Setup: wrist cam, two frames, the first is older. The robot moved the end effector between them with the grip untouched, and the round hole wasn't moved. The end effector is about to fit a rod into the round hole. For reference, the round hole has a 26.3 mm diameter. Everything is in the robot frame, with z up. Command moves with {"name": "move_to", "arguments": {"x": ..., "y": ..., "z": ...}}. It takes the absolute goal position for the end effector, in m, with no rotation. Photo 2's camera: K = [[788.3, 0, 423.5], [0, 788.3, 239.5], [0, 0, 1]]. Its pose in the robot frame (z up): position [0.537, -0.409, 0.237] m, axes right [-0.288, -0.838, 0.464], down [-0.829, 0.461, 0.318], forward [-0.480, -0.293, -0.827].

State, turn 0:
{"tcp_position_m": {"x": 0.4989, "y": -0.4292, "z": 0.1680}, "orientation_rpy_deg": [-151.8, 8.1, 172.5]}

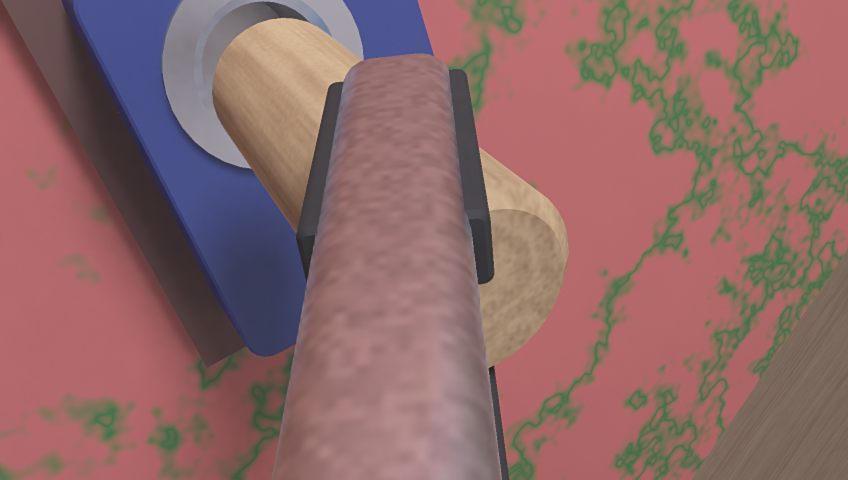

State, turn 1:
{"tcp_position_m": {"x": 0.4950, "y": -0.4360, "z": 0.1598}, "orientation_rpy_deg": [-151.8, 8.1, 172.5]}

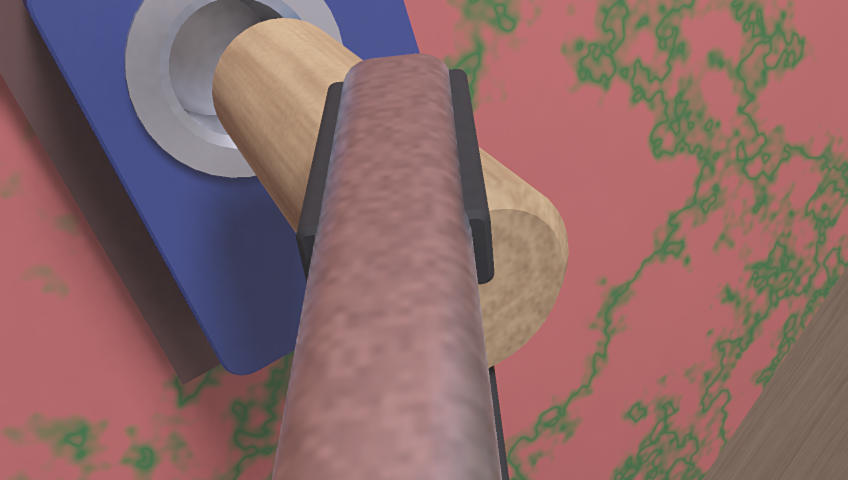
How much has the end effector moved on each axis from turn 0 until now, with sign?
{"x": -0.0039, "y": -0.0068, "z": -0.0082}
